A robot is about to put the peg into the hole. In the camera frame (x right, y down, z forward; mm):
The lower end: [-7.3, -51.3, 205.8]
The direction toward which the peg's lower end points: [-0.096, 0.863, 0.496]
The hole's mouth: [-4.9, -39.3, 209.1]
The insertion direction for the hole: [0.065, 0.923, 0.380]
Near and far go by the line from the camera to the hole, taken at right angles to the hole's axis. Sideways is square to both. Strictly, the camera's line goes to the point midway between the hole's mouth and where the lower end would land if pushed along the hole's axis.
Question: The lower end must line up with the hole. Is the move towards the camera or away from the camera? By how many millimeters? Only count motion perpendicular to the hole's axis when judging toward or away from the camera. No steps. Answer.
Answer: towards, 2 mm
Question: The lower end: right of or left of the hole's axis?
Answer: left
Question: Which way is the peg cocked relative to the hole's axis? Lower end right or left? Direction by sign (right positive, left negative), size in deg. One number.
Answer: -9
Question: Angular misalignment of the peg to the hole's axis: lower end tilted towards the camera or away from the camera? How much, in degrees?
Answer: away, 8 degrees
